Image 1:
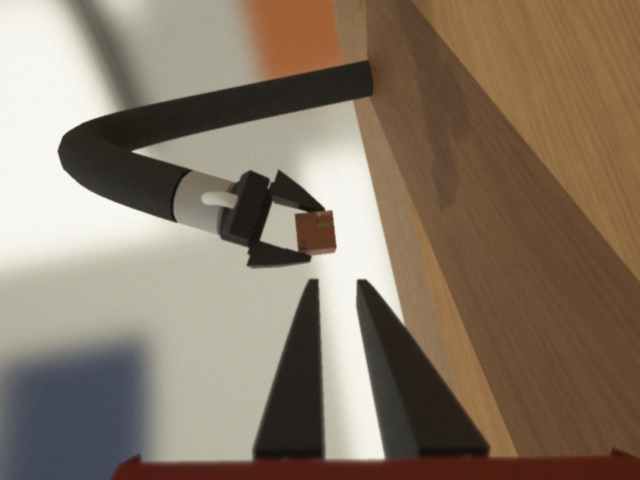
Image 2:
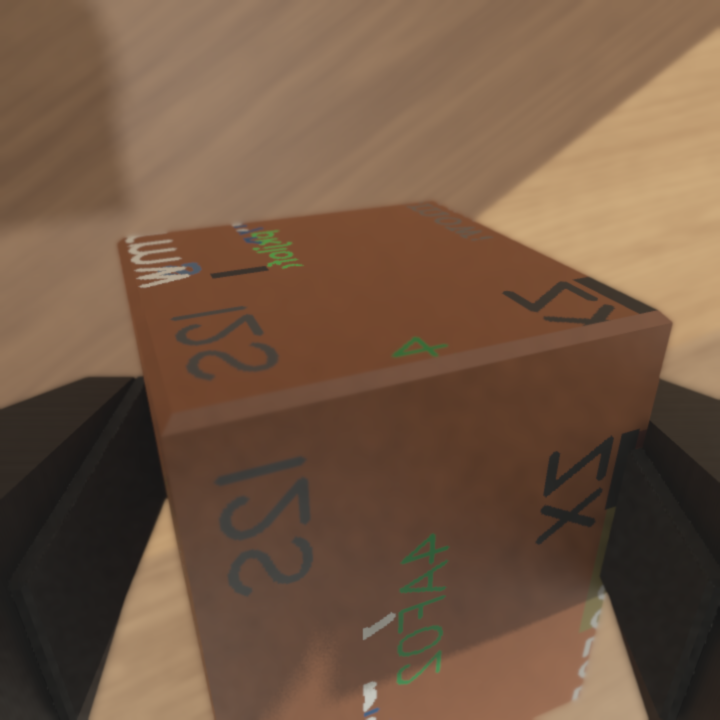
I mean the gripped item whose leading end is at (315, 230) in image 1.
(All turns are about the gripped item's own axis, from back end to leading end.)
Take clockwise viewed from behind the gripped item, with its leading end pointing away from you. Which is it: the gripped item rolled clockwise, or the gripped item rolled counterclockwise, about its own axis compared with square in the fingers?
Clockwise

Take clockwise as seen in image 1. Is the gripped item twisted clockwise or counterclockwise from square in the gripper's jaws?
Counterclockwise

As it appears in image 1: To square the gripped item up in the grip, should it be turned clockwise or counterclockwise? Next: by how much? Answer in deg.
Clockwise, 23°

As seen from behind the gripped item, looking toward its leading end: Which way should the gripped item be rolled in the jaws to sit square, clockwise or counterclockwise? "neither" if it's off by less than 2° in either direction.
Counterclockwise

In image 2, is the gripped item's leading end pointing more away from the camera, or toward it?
Toward
